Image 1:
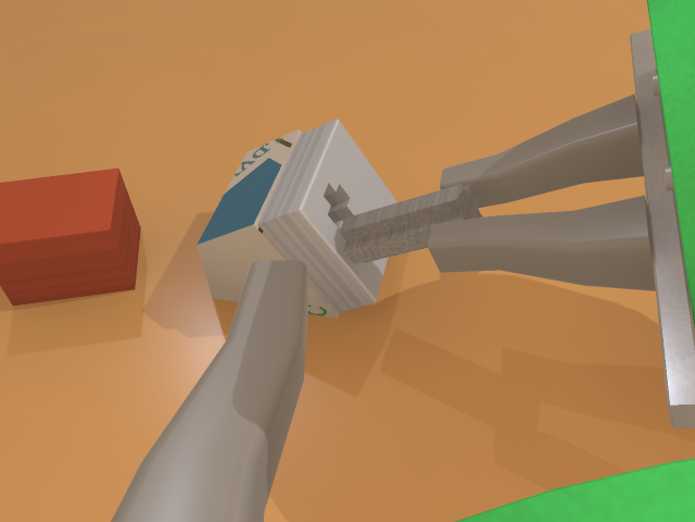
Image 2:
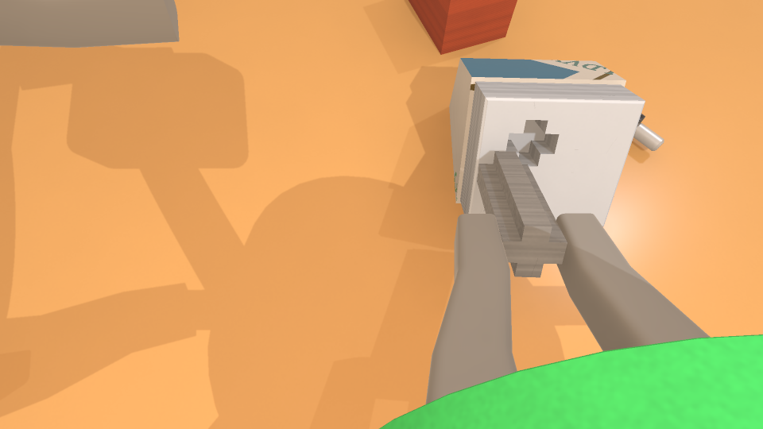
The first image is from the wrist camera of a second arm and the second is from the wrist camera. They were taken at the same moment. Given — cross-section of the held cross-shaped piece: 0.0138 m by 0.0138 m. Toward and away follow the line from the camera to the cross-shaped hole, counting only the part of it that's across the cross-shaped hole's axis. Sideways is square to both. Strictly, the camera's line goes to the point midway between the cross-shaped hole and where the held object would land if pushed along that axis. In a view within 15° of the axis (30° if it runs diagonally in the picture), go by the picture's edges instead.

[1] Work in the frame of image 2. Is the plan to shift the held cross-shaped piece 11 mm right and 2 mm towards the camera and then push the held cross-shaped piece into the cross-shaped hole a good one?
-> No. Swing the held cross-shaped piece's rear end 2 deg right, pivoting on its tip. Then make that move, and guide it straight in.
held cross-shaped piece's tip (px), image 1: (354, 240)
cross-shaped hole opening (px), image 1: (339, 206)
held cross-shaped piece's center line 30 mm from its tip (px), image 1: (443, 217)
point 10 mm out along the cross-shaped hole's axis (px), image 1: (366, 196)
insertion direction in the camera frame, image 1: [-0.81, 0.23, 0.54]
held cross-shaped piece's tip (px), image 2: (501, 173)
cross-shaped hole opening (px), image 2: (532, 143)
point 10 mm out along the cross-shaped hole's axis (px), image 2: (542, 158)
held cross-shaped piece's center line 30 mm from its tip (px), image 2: (524, 230)
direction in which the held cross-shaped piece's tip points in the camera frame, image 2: [0.05, -0.53, 0.85]
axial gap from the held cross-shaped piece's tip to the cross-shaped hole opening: 2 mm
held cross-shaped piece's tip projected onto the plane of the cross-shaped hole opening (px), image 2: (500, 169)
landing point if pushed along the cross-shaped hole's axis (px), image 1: (347, 242)

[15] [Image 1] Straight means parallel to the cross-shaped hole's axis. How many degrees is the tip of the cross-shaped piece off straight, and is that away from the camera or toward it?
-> 2°, away from the camera

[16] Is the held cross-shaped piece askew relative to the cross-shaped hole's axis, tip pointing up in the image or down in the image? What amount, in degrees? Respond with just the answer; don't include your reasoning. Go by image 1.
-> up, 2 deg
